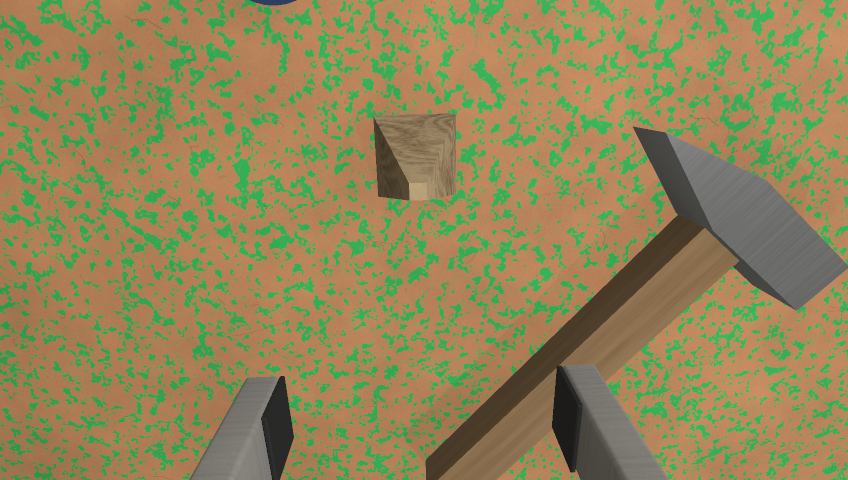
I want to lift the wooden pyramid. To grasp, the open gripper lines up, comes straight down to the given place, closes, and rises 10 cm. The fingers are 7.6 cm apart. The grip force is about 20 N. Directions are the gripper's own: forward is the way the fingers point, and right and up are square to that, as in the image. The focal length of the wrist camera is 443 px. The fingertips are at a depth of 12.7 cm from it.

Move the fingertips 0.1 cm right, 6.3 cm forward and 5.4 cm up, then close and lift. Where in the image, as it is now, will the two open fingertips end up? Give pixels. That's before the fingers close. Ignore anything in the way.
(318, 178) and (517, 172)

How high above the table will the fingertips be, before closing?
5.2 cm

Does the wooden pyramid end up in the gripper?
Yes
